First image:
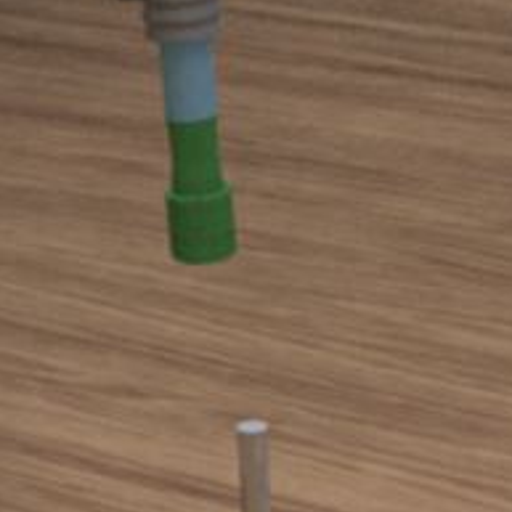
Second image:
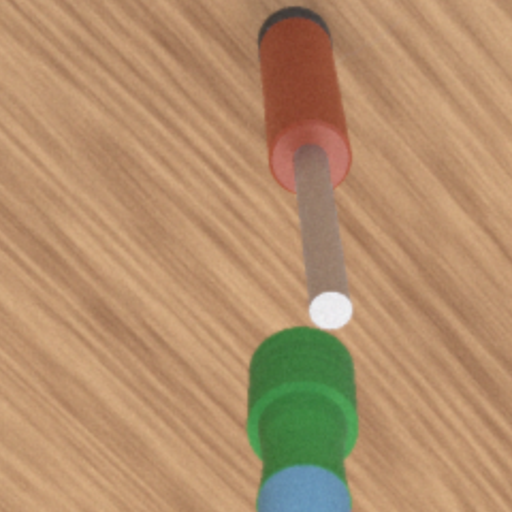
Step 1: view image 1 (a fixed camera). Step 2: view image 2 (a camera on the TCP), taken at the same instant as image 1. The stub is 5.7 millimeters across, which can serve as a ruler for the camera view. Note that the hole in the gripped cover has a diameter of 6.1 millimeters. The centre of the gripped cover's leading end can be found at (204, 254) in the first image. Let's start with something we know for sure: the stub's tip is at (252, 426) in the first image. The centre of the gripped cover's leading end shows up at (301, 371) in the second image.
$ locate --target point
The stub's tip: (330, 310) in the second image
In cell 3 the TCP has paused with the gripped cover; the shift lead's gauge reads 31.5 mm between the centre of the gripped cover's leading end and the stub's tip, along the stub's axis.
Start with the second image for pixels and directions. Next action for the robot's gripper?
Swing the gripped cover's back end 2° to the right, pivoting on its leading end. Move the gripped cover 4 mm to the right and 10 mm away from the viewer. Then slide it straight on.
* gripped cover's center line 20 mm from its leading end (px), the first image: (194, 149)
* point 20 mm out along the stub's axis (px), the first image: (247, 325)
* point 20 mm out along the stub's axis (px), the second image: (341, 387)
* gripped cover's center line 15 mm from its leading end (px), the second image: (302, 441)
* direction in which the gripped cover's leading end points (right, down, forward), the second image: [-0.01, -0.47, 0.88]
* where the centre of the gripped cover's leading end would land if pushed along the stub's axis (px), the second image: (289, 249)
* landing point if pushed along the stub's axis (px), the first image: (212, 412)

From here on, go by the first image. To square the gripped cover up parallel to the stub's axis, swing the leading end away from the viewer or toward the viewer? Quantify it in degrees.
0°

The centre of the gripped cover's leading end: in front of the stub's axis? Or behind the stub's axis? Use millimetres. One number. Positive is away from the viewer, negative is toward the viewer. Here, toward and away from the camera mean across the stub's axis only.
8

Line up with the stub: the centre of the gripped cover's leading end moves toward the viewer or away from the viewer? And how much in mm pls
8 mm toward
